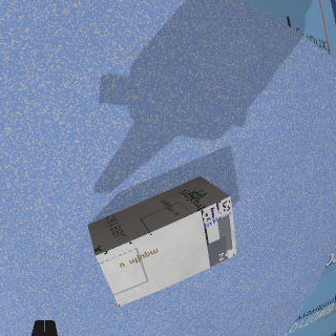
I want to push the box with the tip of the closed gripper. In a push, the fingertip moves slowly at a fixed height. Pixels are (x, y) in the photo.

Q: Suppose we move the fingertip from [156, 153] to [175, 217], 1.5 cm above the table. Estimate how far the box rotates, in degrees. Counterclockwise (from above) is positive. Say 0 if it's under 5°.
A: -18
